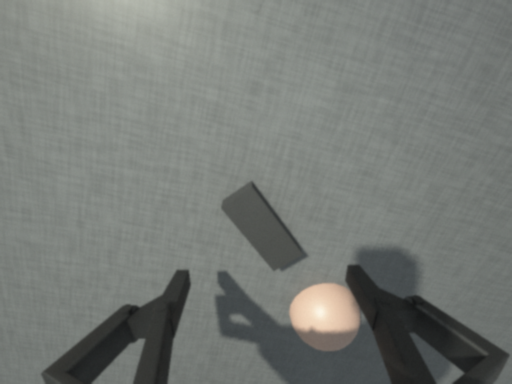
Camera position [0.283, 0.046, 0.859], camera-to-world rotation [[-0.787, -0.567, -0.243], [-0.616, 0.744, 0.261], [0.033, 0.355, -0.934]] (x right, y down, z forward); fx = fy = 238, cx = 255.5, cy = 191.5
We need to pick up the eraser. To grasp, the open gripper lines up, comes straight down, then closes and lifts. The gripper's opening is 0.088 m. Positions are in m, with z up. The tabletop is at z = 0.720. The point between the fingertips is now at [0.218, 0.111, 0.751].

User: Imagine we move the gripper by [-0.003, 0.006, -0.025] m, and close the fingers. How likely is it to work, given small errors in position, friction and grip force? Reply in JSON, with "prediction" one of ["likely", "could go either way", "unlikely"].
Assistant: {"prediction": "could go either way"}
